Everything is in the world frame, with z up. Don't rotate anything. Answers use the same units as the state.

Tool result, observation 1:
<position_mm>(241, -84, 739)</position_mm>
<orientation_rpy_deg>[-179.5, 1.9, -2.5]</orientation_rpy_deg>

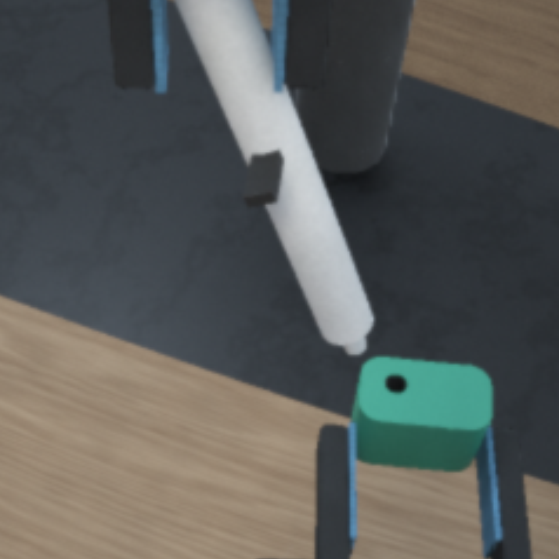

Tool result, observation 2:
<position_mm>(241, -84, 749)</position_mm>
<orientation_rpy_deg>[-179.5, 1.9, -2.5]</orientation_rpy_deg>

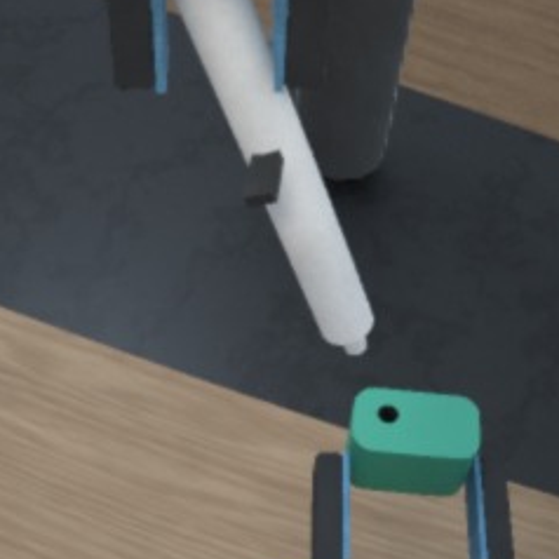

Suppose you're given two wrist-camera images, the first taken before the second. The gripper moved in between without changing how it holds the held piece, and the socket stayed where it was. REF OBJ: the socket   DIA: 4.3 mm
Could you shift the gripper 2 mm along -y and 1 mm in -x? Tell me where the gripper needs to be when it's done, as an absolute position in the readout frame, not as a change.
(240, -86, 749)
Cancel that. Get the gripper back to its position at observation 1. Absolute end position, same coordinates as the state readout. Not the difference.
(241, -84, 739)
